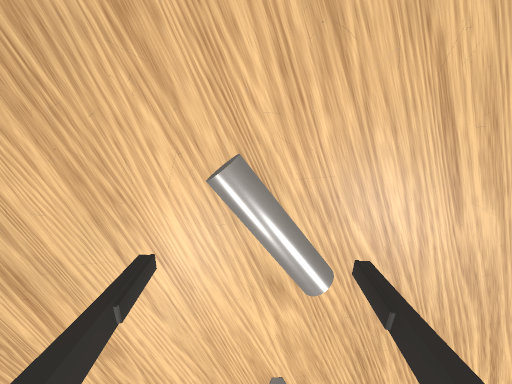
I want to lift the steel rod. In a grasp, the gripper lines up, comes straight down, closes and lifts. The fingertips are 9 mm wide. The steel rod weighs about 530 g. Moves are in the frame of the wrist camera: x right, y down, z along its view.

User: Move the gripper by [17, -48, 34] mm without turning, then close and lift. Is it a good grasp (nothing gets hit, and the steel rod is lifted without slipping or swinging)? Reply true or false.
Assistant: false
